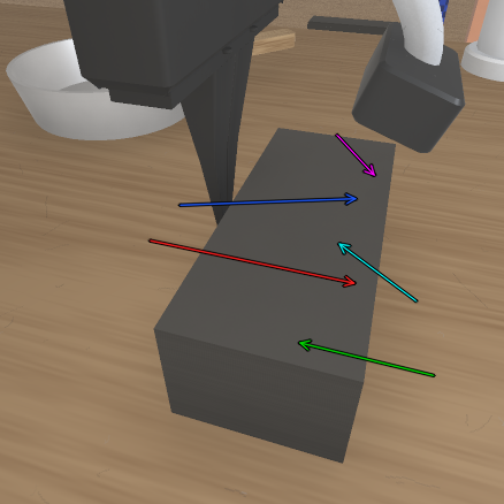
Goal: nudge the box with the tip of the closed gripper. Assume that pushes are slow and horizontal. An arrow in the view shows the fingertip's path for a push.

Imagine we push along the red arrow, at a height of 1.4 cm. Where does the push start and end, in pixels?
From (150, 240) to (353, 283)

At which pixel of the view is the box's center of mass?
(302, 255)

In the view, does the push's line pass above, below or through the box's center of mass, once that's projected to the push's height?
Through it

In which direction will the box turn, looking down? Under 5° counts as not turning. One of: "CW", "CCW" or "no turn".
no turn
